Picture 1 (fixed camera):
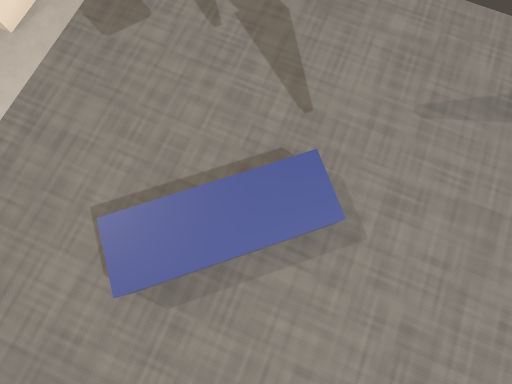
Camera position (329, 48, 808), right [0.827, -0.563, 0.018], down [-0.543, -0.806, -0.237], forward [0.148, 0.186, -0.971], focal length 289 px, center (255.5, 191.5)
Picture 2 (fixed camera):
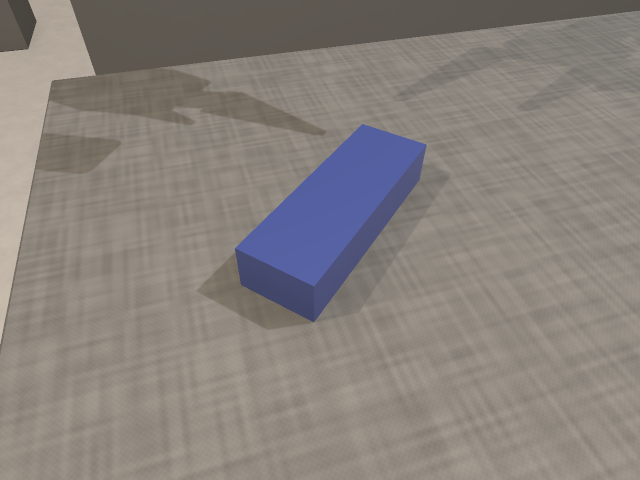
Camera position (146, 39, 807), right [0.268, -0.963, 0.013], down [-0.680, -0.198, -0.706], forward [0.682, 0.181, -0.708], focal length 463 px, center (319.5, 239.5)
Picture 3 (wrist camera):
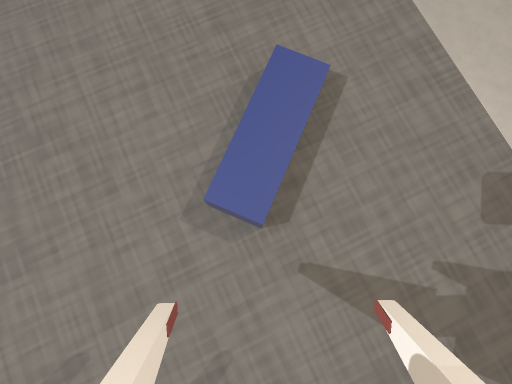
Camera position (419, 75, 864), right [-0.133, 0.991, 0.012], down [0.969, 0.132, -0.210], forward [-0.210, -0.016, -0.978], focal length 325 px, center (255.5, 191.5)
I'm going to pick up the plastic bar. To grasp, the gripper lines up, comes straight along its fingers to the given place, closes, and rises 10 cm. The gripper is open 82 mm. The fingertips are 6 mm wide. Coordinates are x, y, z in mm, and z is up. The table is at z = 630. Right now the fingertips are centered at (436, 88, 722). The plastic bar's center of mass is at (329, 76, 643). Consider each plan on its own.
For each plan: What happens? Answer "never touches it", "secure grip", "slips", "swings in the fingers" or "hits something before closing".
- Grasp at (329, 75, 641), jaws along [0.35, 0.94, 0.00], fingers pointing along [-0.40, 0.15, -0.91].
secure grip
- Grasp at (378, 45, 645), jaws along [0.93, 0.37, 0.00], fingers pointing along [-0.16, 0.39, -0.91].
slips
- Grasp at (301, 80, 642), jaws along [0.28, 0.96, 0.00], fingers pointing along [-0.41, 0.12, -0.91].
secure grip
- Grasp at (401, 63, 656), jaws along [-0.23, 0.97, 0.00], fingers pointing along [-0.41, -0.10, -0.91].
never touches it
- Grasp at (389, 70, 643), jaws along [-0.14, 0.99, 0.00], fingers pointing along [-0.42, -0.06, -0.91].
slips
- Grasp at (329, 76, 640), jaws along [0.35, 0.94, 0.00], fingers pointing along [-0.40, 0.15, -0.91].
secure grip
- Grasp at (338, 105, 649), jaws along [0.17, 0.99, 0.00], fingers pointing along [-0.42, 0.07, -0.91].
hits something before closing
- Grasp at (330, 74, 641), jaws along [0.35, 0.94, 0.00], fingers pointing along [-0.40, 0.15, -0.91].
secure grip
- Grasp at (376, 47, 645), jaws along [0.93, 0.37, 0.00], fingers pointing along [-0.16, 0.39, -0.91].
slips
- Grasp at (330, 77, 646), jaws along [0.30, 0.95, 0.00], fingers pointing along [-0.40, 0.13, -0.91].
secure grip
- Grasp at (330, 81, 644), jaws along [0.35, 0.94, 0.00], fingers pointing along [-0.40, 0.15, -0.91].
secure grip
